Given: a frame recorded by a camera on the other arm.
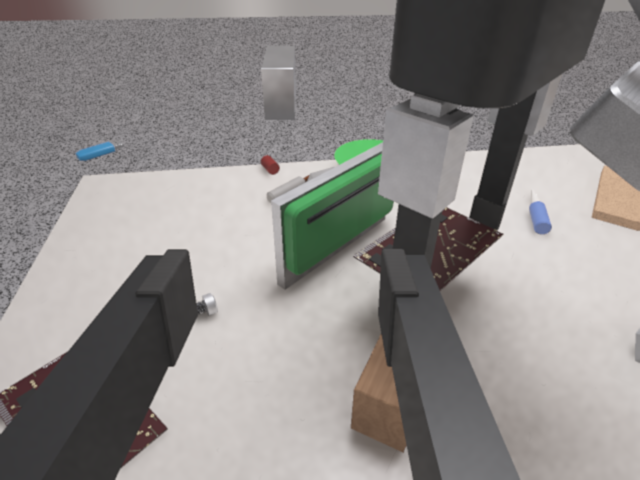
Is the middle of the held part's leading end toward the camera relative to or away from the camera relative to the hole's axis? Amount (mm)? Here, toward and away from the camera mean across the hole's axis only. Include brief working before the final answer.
Leading end at (397, 226), hole at (353, 195)
Gap along the axis ≈ 42.7 mm
Pushed straight in, it lands at (351, 204)
Its miss has a component of 2.9 px away from the camera
Scale that way ≈ 0.67 px/mm
Offset = 2.9 / 0.67 = 4.3 mm
Answer: 4.3 mm away
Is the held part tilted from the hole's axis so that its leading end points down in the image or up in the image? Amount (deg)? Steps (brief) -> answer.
Leading end at (397, 226)
50 mm back along its center line: (457, 259)
If it were straight, that would be at (459, 257)
The difference has a component of 2.3 px down in the image
At about 1.52 px/mm, that's 2.3 / 1.52 = 1.5 mm
Its rear end leans asin(1.5 / 50) = 2° that way, so its leading end points up in the image
Answer: 2 deg up
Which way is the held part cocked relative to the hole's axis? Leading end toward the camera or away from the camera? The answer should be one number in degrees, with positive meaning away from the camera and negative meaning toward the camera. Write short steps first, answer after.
If it were straight, the held part would be seen about 65° from end-on
It's seen about 63° from end-on
Its rear end leans 65 - 63 = 2° toward the camera, so its leading end points away from the camera
Answer: 2
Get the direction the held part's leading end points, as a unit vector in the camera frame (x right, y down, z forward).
[-0.71, -0.43, 0.56]
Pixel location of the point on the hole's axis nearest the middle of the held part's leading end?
(399, 217)
